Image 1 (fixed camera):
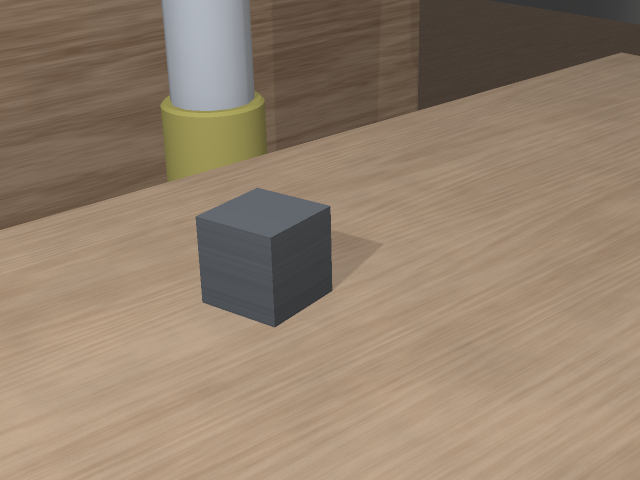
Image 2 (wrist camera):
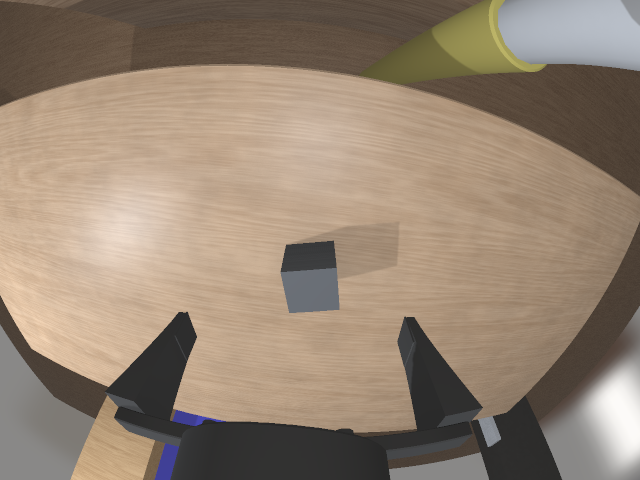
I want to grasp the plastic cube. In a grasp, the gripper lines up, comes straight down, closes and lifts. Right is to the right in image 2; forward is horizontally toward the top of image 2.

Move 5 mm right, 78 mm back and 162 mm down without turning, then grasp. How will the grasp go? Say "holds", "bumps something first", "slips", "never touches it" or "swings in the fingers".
holds

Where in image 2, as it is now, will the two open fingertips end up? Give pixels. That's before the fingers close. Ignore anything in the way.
[268, 269] and [357, 270]

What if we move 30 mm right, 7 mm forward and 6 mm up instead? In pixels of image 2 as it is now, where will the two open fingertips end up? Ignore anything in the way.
[248, 327] and [467, 321]

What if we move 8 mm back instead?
[197, 336] and [397, 340]

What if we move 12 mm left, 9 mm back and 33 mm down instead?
[198, 295] and [364, 299]

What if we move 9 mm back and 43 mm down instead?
[220, 285] and [381, 288]
